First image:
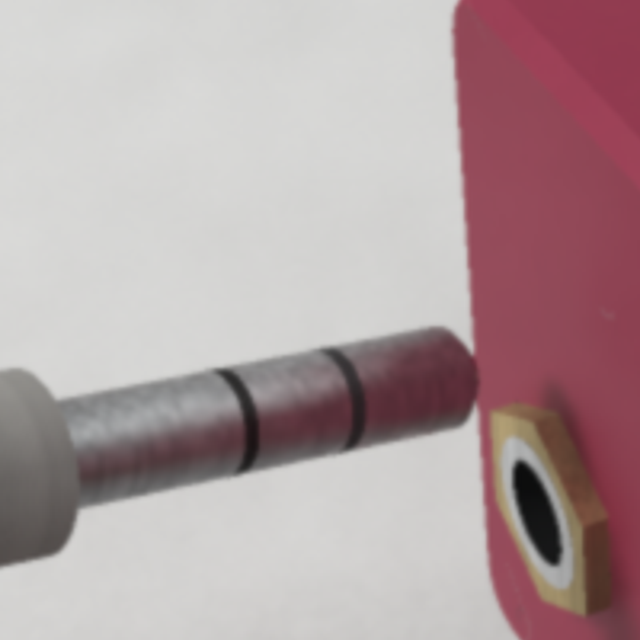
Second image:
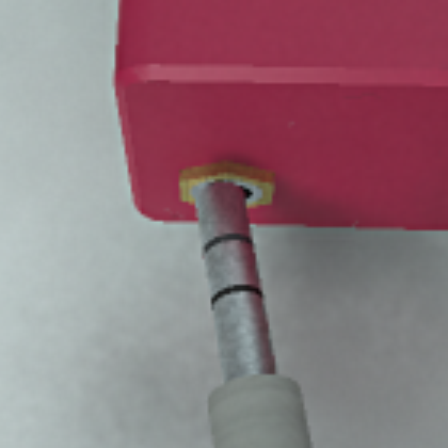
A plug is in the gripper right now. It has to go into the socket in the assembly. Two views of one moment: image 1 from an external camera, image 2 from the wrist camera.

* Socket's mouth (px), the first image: [537, 512]
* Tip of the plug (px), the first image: [456, 375]
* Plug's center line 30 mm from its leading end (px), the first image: [29, 462]
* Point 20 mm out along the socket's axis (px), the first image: [242, 615]
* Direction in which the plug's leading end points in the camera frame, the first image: [0.86, -0.17, 0.48]
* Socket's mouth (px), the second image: [226, 192]
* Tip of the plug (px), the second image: [218, 191]
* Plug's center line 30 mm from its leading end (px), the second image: [253, 397]
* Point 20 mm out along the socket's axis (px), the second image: [220, 333]
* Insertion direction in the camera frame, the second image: [0.07, -0.96, 0.27]
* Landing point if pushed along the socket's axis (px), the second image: [219, 159]
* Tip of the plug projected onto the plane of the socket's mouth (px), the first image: [521, 353]
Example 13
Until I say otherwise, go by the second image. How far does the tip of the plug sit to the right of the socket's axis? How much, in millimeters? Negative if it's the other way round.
-1
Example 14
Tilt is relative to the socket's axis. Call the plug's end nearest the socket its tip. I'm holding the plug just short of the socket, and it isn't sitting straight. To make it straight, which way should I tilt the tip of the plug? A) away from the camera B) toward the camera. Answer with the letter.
B
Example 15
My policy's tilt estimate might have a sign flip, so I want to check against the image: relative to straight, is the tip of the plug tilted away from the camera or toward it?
The tip is tilted away from the camera.
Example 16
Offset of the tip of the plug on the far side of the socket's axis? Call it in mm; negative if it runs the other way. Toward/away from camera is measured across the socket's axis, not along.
-12
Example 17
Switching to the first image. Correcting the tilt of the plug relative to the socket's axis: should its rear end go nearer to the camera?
No
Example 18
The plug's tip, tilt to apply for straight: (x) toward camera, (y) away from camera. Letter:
x
